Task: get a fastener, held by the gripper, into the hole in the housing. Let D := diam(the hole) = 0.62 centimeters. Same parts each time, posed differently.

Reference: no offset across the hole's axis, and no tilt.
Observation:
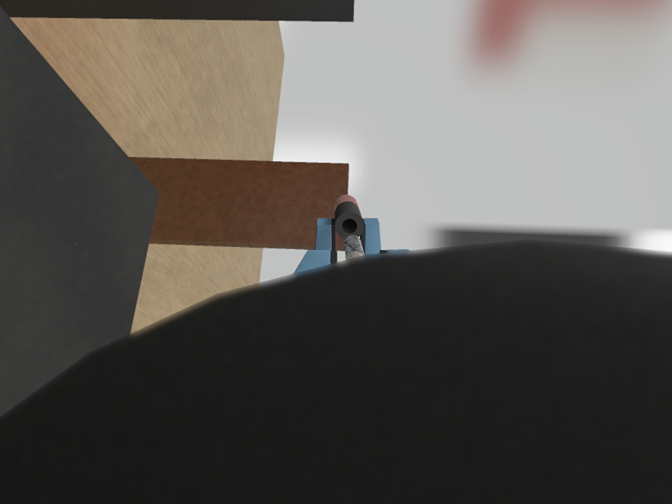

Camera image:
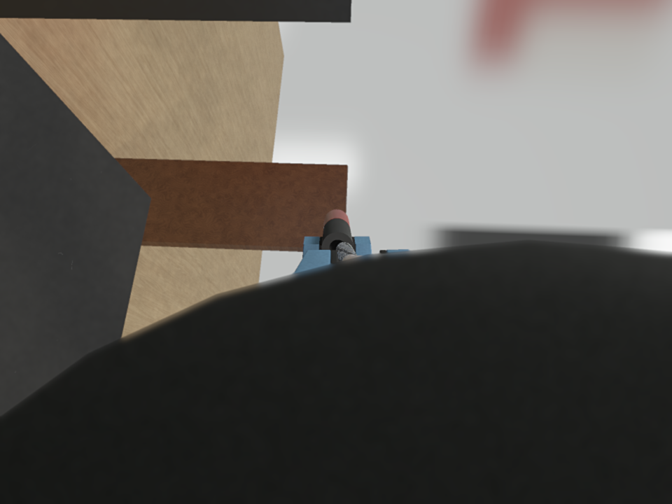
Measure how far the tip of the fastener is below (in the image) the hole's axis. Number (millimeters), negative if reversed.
-2
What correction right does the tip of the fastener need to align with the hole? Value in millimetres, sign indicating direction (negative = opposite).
-2
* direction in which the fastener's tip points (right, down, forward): [-0.07, -0.21, 0.98]
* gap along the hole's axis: 11 mm

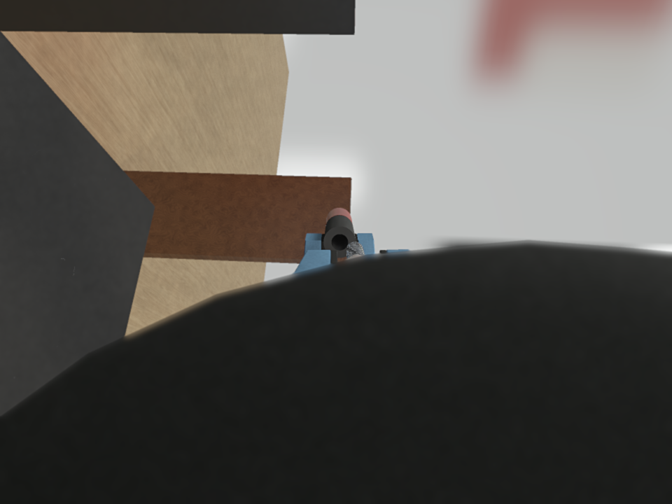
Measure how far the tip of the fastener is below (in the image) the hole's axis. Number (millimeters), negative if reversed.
+1
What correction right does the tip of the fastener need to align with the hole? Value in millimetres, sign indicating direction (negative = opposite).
-5
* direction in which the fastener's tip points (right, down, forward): [0.03, -0.21, 0.98]
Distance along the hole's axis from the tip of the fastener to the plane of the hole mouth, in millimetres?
Hard to tell when looking along the axis: about 0 to 12 mm. A side view would settle it.

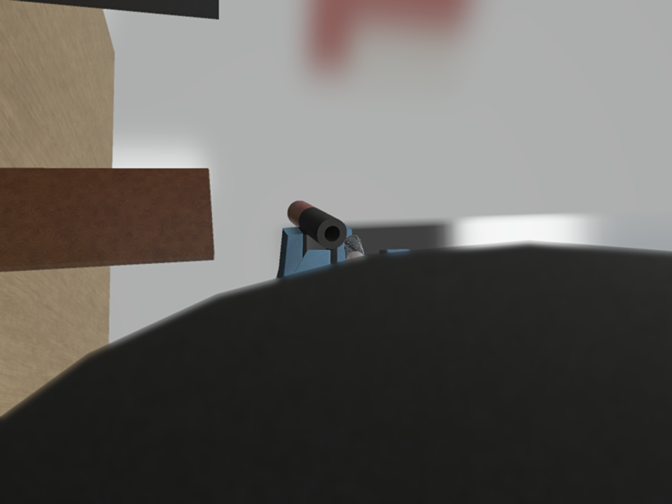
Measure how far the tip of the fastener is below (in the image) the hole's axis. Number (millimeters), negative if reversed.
0
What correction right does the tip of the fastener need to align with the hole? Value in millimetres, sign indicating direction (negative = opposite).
-2
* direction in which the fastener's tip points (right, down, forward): [0.01, -0.28, 0.96]
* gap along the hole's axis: 15 mm

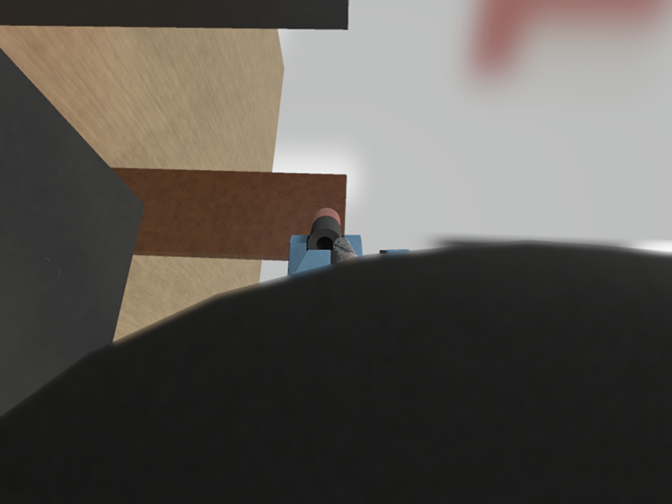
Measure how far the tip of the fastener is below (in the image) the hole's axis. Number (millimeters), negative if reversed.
0
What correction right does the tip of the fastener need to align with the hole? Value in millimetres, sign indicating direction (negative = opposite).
-6
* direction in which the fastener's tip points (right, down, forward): [-0.10, -0.26, 0.96]
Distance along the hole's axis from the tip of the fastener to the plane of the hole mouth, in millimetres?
Hard to tell when looking along the axis: about 0 to 4 mm. A side view would settle it.
